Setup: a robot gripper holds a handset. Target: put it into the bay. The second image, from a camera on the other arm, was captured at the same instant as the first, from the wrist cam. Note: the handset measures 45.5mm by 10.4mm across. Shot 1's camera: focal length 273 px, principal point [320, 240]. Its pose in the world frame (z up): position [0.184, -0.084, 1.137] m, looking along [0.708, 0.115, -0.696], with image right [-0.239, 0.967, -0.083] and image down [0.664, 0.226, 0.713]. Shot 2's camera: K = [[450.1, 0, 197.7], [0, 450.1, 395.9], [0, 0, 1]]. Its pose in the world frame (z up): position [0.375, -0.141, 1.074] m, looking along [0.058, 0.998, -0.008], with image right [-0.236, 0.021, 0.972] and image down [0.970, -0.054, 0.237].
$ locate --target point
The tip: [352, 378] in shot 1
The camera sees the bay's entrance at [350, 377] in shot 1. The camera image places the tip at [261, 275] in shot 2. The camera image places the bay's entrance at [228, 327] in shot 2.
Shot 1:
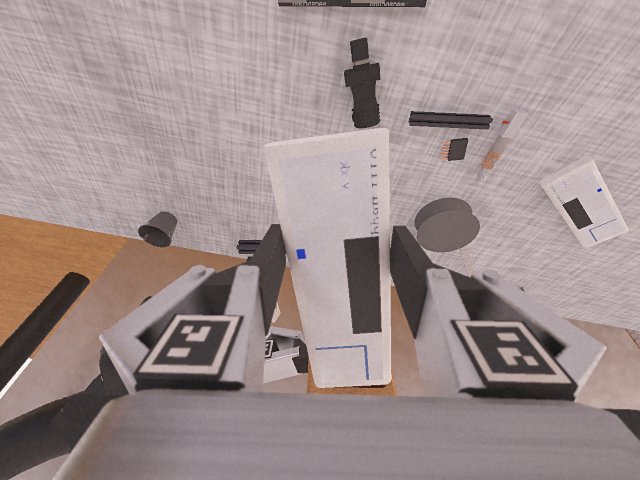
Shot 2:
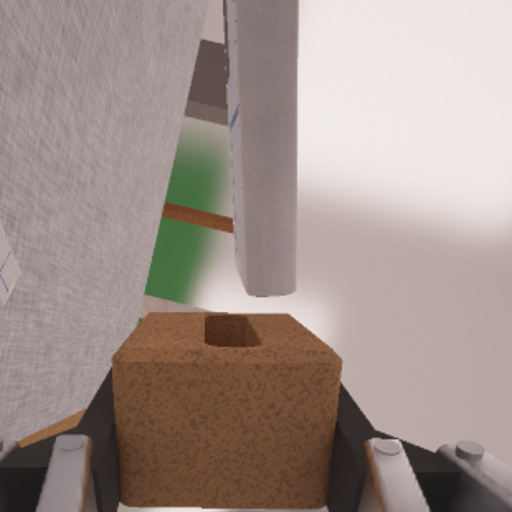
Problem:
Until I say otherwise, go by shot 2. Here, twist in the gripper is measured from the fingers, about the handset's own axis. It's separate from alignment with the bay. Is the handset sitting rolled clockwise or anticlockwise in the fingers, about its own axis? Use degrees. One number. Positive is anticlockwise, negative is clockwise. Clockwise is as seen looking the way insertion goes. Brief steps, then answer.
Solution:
Across its tip, its midline runs from [239, 277] to [282, 274]
Square in the fingers, that would run from [239, 277] to [282, 274]
So it's rolled about 0°
Final answer: 0
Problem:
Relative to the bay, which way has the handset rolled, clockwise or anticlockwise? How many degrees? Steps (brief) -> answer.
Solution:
Across its tip, its midline runs from [239, 277] to [282, 274]
Matched to the bay, that would run from [239, 277] to [282, 274]
So it's rolled about 0°
Final answer: 0°
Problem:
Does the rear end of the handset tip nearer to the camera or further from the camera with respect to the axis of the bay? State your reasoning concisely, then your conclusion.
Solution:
If it were straight, the handset would be seen about 87° from end-on
It's seen about 79° from end-on
Its rear end leans 87 - 79 = 8° nearer to the camera, so its tip points further from the camera
Final answer: nearer
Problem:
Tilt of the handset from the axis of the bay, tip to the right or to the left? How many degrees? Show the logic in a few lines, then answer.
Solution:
Tip at [261, 275]
50 mm back along its center line: [254, 20]
If it were straight, that would be at [273, 29]
The difference has a component of 19.6 px to the left
At about 4.94 px/mm, that's 19.6 / 4.94 = 4.0 mm
Its rear end leans asin(4.0 / 50) = 5° that way, so its tip points to the right
Final answer: 5° right
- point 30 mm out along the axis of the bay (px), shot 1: [352, 349]
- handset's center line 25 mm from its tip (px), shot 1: [349, 349]
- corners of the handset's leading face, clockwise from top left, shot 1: [315, 372], [389, 368], [392, 384], [314, 388]
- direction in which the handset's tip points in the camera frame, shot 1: [0.13, 0.88, 0.46]
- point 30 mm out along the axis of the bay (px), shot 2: [232, 199]
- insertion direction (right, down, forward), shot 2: [-0.01, 0.95, 0.32]
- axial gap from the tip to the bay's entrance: 12.7 mm
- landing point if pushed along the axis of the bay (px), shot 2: [258, 327]
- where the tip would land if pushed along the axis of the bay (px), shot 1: [351, 389]
